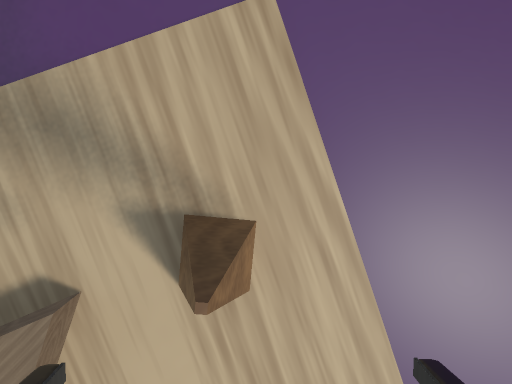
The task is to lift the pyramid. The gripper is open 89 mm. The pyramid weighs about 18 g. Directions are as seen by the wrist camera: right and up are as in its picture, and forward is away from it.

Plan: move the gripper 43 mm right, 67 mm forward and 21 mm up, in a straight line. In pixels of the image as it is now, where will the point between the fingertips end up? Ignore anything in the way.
(345, 247)

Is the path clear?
No.

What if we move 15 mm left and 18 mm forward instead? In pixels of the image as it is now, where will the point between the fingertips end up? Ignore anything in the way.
(195, 338)
